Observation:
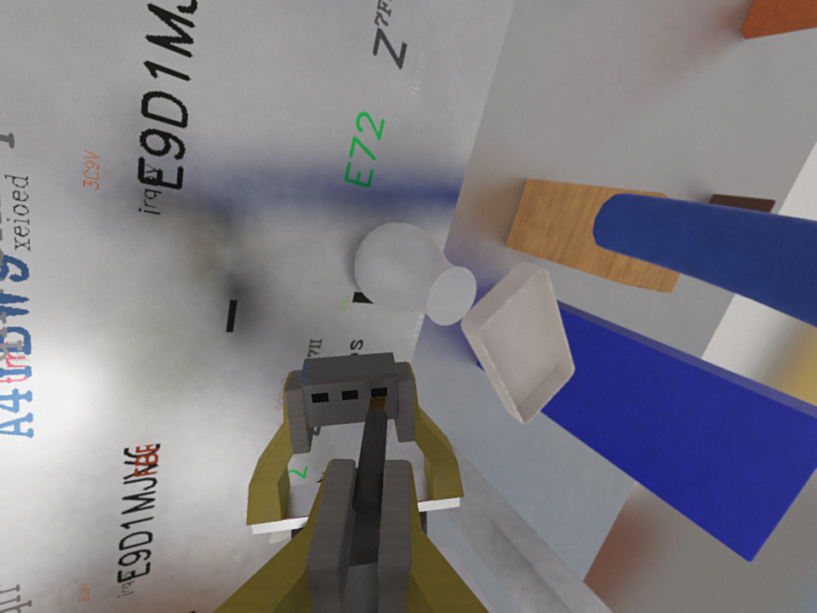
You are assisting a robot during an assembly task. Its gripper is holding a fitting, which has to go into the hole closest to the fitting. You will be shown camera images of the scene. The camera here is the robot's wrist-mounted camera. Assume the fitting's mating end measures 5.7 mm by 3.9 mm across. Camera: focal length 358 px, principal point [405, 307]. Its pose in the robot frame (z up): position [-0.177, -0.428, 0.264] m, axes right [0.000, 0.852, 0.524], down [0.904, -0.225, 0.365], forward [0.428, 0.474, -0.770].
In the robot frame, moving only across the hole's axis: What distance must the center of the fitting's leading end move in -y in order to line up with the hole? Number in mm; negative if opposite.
-0.6
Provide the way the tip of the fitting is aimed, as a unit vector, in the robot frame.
[0.03, 0.52, -0.85]
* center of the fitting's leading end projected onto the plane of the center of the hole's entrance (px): [377, 395]
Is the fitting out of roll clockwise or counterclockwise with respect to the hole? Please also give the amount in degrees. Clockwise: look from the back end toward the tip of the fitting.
counterclockwise, 3.0°
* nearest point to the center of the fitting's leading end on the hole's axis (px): [379, 398]
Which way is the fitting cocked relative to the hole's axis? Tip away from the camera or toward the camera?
away
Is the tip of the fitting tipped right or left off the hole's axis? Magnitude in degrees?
right, 7.9°
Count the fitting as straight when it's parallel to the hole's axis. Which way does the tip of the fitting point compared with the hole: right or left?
Right
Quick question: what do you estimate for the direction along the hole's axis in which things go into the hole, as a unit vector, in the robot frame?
[0.00, 0.40, -0.92]
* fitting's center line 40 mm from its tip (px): [368, 496]
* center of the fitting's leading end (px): [378, 401]
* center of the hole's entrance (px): [379, 392]
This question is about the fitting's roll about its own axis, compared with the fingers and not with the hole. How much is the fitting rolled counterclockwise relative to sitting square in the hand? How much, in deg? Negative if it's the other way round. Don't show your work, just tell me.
+4.4
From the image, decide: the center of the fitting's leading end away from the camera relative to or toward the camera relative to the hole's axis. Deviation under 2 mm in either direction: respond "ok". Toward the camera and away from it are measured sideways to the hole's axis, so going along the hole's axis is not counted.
ok
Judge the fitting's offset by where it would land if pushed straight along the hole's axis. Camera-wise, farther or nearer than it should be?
Farther
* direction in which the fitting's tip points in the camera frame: [0.00, -0.40, 0.91]
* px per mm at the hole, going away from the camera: 2.1
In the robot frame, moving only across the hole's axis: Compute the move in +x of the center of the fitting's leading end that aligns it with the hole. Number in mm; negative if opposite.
-1.6
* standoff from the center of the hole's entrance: 3.3 mm
